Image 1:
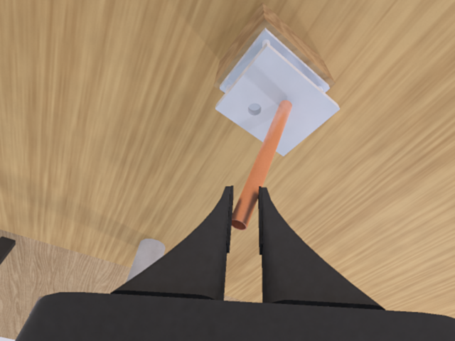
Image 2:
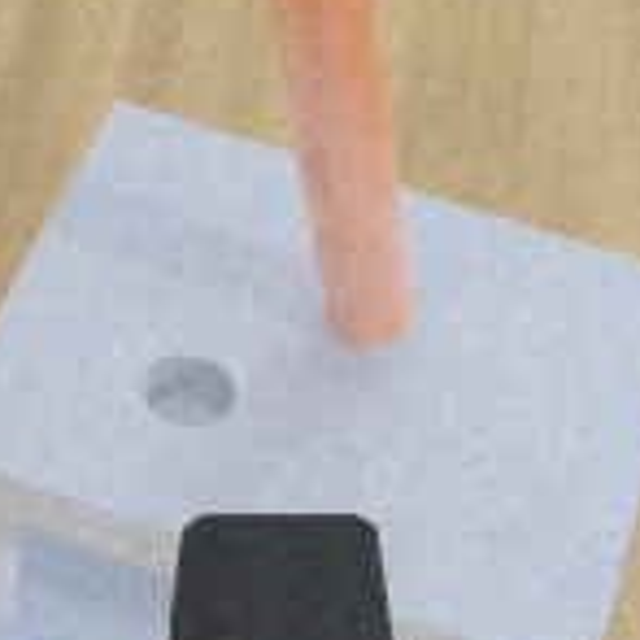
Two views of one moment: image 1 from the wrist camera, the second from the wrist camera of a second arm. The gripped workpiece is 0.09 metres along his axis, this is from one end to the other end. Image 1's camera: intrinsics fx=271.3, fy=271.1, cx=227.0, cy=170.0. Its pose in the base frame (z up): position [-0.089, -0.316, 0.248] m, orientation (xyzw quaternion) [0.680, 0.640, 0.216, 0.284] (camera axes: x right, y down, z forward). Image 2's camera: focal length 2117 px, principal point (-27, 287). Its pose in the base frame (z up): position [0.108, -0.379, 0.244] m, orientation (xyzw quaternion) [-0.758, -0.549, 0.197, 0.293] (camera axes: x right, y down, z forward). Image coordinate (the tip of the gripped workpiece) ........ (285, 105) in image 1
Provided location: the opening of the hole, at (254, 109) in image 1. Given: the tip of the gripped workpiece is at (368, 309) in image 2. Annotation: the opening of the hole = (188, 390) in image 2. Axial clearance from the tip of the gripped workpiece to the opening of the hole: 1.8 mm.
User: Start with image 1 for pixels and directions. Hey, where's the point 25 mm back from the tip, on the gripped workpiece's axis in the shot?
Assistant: (275, 130)

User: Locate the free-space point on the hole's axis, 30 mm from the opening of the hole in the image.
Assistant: (254, 135)

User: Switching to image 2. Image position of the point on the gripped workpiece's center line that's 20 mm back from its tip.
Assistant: (351, 200)

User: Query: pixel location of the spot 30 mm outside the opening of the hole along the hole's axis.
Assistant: (224, 163)

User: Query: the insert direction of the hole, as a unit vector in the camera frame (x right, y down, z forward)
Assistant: [-0.02, 0.66, 0.75]

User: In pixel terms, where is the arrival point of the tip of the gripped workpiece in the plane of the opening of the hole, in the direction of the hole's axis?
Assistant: (365, 321)

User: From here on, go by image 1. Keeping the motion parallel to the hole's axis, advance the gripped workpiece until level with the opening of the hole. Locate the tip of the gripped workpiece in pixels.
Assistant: (285, 104)

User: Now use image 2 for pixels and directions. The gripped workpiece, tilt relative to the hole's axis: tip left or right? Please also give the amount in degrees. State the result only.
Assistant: 11 degrees right

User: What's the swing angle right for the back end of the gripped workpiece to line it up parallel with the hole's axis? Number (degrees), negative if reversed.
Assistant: 11

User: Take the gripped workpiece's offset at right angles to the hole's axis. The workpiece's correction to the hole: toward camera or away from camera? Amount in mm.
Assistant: Toward camera, 13 mm.

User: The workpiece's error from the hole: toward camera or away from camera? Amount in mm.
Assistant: Away from camera, 13 mm.

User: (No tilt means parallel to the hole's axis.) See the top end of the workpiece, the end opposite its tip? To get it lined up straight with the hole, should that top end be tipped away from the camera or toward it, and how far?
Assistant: Away from the camera, 15 degrees.

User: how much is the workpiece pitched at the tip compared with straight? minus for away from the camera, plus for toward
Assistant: -15°
